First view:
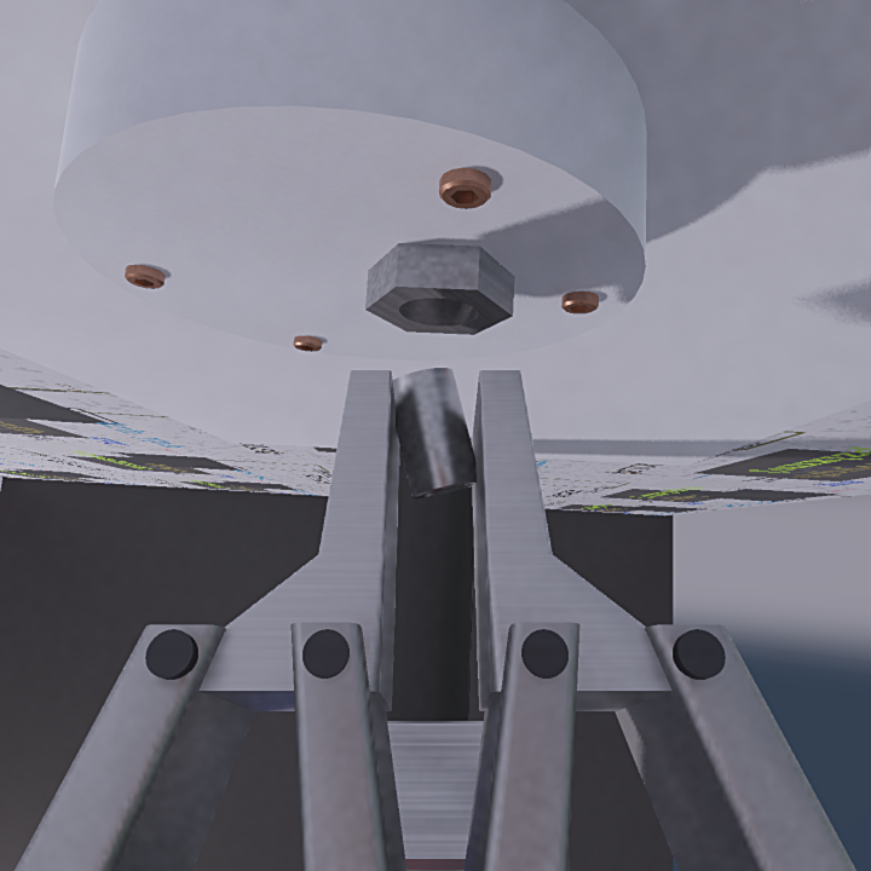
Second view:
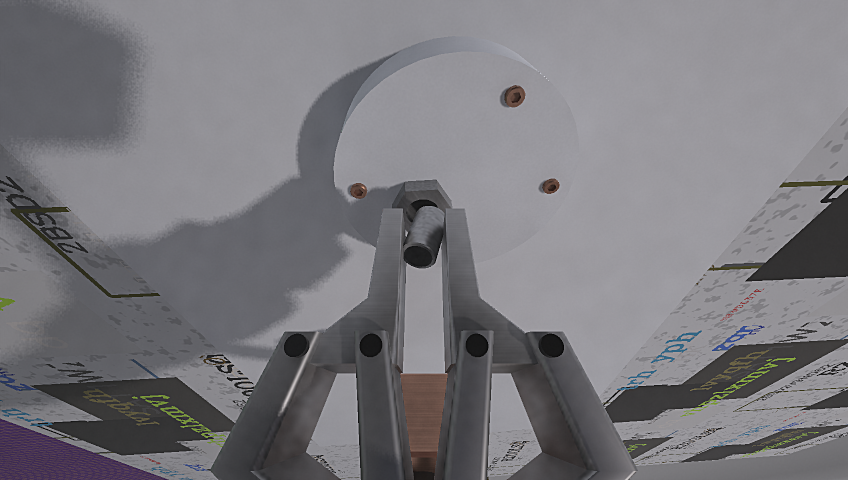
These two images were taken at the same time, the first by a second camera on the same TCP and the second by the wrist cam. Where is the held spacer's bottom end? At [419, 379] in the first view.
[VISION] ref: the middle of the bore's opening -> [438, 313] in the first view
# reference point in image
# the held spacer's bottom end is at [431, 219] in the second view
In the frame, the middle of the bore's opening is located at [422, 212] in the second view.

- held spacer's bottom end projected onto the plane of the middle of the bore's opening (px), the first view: [423, 322]
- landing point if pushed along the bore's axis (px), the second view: [429, 202]
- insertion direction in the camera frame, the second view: [-0.06, -0.68, 0.73]
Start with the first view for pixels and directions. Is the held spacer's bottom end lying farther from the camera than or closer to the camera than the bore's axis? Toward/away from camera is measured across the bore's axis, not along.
farther
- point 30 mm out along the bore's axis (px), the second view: [428, 283]
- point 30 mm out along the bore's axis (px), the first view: [425, 531]
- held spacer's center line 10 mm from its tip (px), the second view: [423, 240]
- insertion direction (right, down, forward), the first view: [0.06, -0.99, 0.16]
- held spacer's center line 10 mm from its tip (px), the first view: [436, 447]
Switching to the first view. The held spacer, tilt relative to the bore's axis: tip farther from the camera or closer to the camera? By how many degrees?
1 deg farther
